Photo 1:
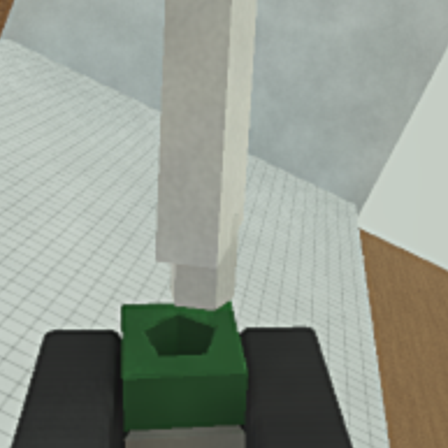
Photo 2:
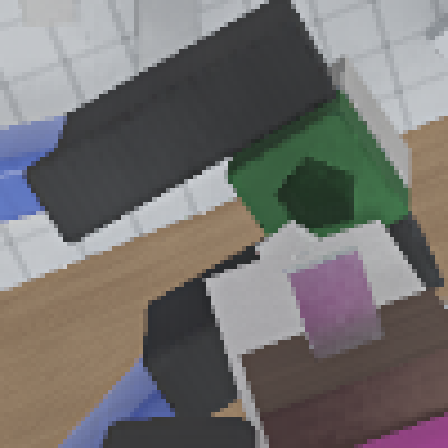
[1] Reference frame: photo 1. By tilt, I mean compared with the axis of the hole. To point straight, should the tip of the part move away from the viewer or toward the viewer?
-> away
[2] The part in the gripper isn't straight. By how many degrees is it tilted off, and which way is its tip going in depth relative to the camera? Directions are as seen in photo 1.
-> 13°, tip toward the camera
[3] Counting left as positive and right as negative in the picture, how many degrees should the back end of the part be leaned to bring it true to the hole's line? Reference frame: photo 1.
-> 2°
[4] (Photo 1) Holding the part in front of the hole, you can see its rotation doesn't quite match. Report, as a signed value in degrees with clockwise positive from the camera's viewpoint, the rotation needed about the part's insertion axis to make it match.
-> -17 degrees
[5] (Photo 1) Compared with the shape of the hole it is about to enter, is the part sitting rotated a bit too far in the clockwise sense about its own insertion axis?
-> Yes
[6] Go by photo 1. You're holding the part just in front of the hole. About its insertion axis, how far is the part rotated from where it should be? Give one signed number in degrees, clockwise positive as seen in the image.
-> +17°
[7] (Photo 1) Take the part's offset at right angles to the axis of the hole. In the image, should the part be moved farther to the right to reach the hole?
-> No
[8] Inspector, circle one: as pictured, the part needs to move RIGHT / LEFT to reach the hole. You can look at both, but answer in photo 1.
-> Left
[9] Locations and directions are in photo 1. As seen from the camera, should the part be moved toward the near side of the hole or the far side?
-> far
